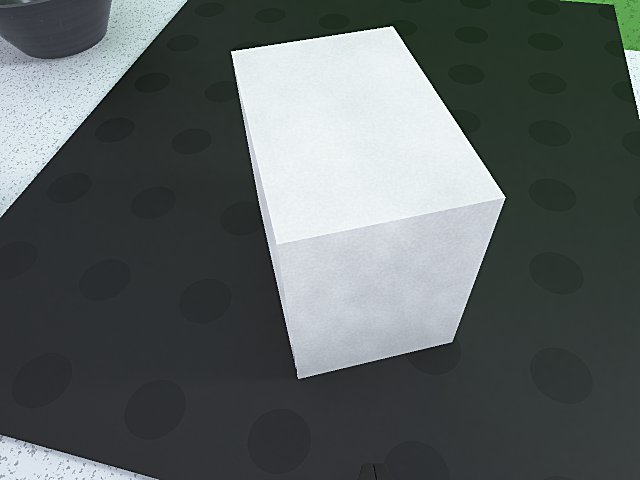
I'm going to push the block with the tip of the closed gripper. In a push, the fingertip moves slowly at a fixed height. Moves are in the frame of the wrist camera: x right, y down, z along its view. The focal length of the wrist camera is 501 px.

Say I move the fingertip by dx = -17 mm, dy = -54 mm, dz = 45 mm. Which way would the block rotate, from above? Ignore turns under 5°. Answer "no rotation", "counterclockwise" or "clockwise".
clockwise
